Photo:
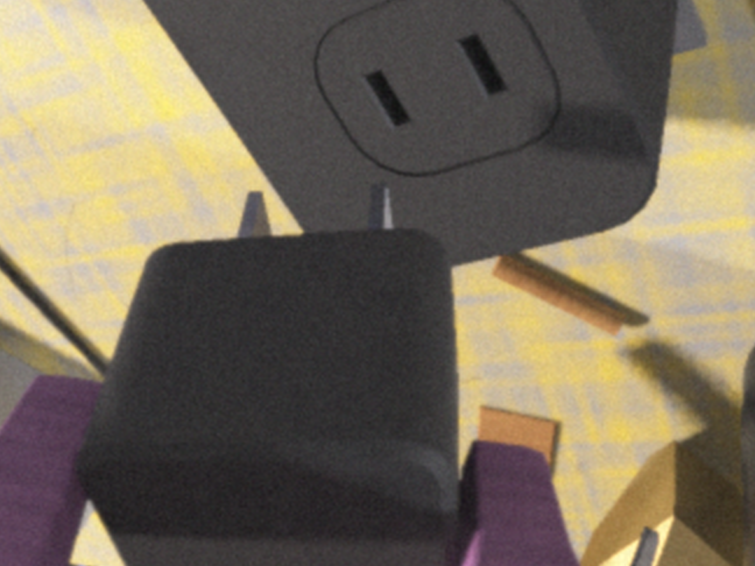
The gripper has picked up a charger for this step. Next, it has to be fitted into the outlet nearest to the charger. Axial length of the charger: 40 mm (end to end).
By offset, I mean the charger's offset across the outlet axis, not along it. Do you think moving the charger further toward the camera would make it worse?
No

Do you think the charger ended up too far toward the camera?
No

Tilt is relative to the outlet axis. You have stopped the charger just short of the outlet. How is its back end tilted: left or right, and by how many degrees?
Right, 13°

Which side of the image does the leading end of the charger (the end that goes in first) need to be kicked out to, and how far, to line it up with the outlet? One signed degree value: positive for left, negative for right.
-13°

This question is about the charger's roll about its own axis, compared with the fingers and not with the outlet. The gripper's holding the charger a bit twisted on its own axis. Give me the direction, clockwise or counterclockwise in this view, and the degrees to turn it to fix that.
Clockwise, 15°

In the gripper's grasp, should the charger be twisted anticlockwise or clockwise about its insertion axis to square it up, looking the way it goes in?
Clockwise

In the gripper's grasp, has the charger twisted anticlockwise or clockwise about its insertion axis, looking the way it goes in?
Anticlockwise

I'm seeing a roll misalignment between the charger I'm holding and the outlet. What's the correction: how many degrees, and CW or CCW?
24° CCW

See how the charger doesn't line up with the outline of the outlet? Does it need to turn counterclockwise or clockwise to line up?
counterclockwise

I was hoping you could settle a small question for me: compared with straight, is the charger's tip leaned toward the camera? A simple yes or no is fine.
No

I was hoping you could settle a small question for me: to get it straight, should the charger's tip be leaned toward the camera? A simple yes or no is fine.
Yes

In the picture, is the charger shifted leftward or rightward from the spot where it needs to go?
It's shifted leftward.

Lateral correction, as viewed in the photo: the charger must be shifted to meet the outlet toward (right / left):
Right

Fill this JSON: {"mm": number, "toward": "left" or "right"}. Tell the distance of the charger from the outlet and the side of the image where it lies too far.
{"mm": 4, "toward": "left"}
